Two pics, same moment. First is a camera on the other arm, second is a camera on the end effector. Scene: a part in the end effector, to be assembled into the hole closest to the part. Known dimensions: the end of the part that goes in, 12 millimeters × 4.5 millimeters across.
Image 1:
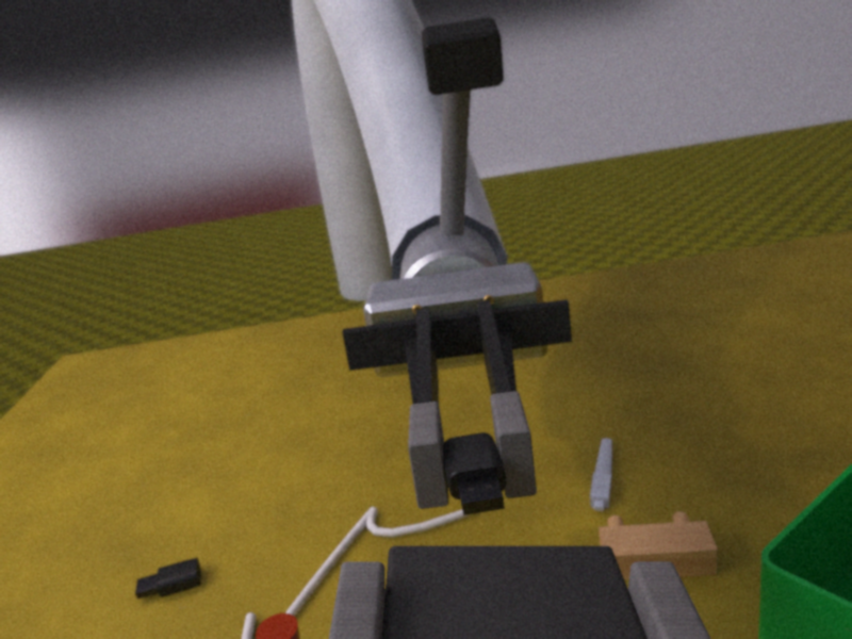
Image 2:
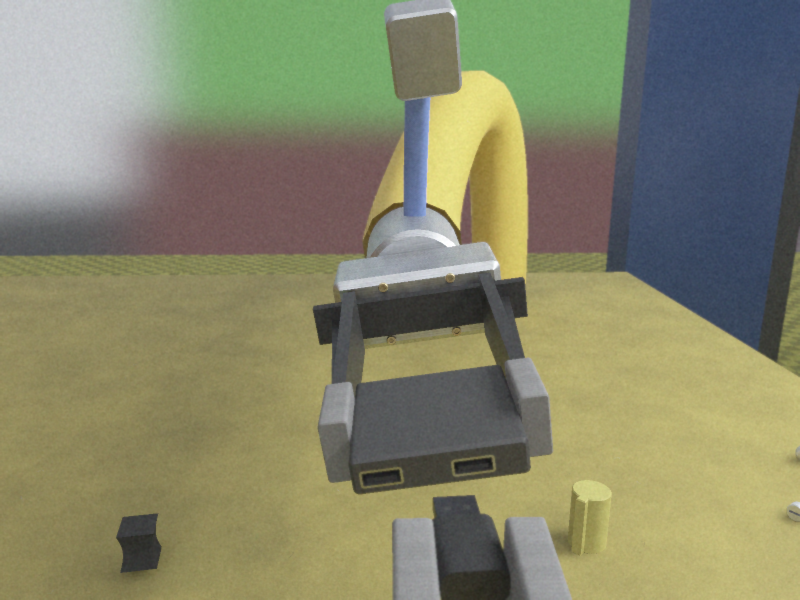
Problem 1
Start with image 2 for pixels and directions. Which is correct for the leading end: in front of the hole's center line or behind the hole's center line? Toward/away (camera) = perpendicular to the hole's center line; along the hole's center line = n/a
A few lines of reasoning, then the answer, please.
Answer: Image 2: leading end at [453, 502], hole at [473, 465]
Image 1: leading end at [483, 506], hole at [458, 566]
Let g be the gap along the axis, d the offset away from image 2's camera, and s the offset to the right in image 2
s ≈ -7.7 mm
In image 2 it looks 8.7 mm out along the axis: 0.56 g + 0.83 d + 0.03 s = 8.7
In image 1 it looks 16.0 mm out along the axis: 0.61 g - 0.79 d + 0.09 s = 16.0
Solving: g = 22.0 mm, d = -4.1 mm
So: In front
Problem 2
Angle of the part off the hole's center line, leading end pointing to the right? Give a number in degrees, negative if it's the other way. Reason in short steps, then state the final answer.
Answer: Leading end at [453, 502]
30 mm back along its center line: [472, 577]
If it were straight, that would be at [464, 578]
The difference has a component of 8.3 px to the right
At about 4.15 px/mm, that's 8.3 / 4.15 = 2.0 mm
Its tail end leans asin(2.0 / 30) = 4° that way, so its leading end points to the left
So: -4
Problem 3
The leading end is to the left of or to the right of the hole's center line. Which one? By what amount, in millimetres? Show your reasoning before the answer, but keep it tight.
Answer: Leading end at [453, 502], hole at [473, 465]
Gap along the axis ≈ 22.1 mm
Pushed straight in, it lands at [447, 458]
Its miss has a component of 24.6 px to the left
Scale that way ≈ 3.19 px/mm
Offset = 24.6 / 3.19 = 7.7 mm
So: Left, 7.7 mm
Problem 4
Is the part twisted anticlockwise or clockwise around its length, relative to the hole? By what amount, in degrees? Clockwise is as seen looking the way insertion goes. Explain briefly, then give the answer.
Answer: Across its leading end, its midline runs from [432, 503] to [474, 501]
Matched to the hole, that would run from [432, 505] to [474, 498]
So it's rolled about 8° clockwise
So: Clockwise, 8°
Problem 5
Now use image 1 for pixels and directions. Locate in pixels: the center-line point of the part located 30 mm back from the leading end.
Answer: [470, 453]
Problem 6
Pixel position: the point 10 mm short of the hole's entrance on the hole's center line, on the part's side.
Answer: [457, 543]
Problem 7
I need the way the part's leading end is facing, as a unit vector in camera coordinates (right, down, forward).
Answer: [0.07, 0.32, -0.94]
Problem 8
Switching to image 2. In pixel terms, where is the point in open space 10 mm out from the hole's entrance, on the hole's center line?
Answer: [477, 484]
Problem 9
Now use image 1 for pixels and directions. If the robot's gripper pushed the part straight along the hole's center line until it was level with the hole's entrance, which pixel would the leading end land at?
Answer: [489, 554]
